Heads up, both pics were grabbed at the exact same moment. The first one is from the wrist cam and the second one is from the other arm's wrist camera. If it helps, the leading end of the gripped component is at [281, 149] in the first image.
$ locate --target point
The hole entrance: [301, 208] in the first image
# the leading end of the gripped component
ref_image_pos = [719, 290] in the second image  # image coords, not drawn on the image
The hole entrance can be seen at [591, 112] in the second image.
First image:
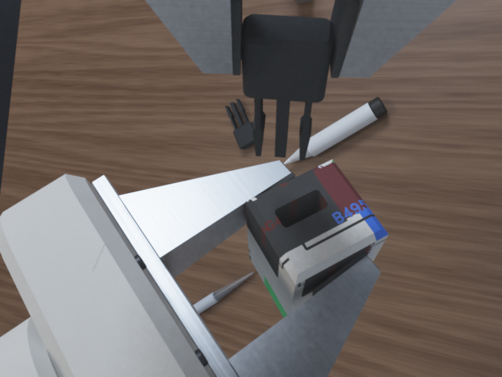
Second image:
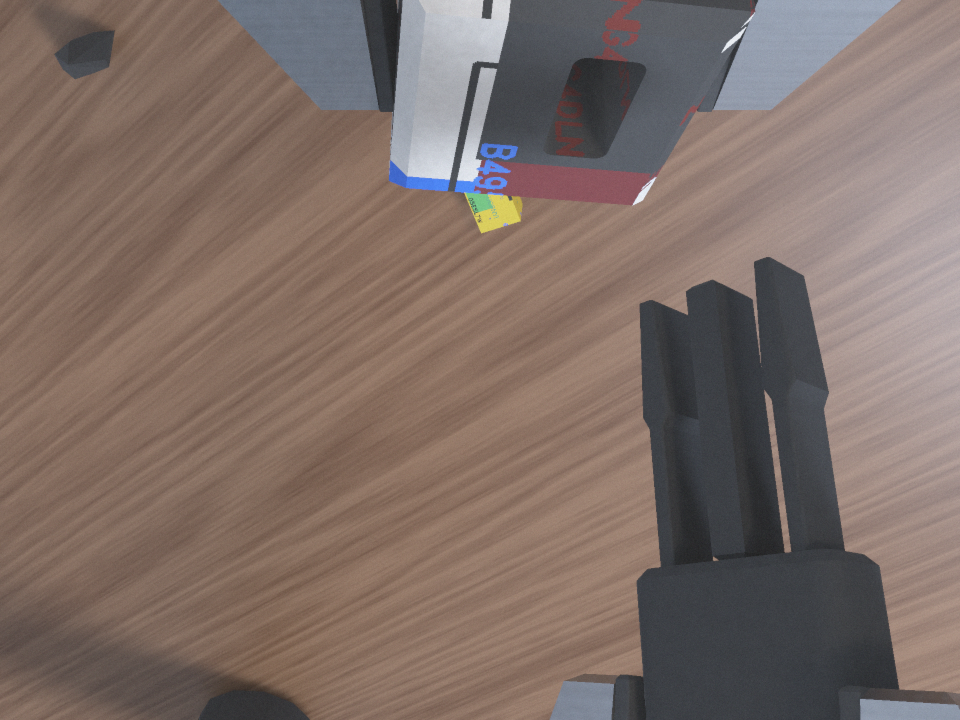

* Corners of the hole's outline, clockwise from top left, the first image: [273, 210], [317, 188], [329, 205], [284, 228]
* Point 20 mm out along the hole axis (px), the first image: [306, 177]
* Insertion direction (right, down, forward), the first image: [0.02, 0.49, 0.87]
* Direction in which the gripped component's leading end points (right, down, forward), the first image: [0.03, 0.52, 0.86]
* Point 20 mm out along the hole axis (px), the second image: [598, 281]
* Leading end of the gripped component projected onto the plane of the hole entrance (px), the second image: [702, 111]
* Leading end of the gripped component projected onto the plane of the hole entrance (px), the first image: [278, 183]

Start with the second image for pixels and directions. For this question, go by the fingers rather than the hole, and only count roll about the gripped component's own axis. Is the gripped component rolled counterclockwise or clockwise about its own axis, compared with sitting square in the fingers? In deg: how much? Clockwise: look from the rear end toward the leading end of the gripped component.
6° clockwise

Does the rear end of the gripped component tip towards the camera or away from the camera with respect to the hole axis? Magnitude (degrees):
1° away

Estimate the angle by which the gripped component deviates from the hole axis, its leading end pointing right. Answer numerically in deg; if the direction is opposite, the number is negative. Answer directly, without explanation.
-1

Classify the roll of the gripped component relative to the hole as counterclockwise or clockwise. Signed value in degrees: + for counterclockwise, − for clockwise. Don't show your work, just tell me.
-35

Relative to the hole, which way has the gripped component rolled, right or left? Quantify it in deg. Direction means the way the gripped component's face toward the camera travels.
35° right

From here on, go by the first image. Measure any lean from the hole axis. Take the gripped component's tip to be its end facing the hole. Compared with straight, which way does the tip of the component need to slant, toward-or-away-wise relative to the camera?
Away from the camera

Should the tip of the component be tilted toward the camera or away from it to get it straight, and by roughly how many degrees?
Away from the camera, 2°

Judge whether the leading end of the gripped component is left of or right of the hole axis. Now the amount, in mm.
8 mm left

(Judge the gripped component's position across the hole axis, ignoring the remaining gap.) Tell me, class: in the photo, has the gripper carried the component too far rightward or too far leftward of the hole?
It has carried it too far leftward.
